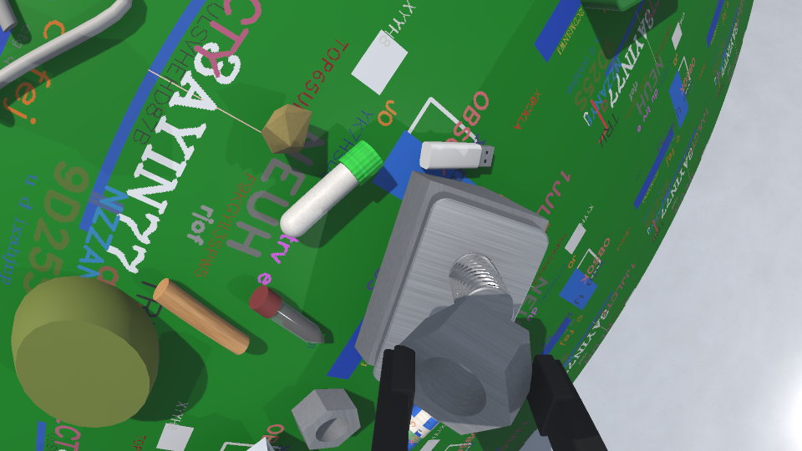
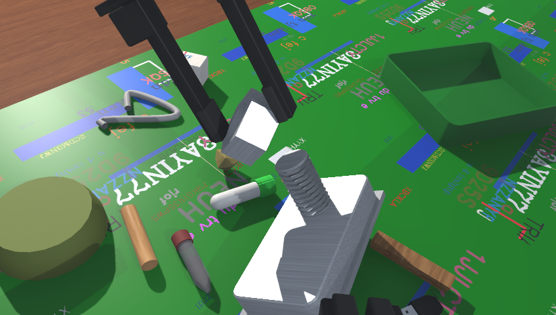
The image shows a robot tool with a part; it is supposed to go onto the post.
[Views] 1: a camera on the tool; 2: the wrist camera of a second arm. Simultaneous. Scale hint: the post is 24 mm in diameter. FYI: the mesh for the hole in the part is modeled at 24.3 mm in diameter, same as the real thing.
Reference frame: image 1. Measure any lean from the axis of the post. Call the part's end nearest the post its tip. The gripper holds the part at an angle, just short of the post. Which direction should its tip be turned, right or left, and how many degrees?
Left, 33 degrees
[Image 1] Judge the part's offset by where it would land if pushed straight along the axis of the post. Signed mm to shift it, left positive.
-6.5 mm
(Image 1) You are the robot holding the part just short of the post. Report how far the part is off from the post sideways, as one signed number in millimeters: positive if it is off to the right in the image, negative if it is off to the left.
-6.5 mm
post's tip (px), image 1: (486, 314)
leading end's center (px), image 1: (479, 350)
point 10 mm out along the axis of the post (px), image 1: (490, 326)
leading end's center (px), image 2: (265, 134)
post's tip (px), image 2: (290, 159)
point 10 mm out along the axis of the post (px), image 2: (283, 147)
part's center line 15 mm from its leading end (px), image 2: (244, 123)
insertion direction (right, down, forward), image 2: [0.44, 0.78, 0.44]
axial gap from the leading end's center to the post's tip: 23.6 mm
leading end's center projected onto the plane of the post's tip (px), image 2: (281, 163)
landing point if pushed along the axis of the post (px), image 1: (470, 318)
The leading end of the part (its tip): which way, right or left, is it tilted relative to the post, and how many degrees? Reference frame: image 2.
Right, 33°
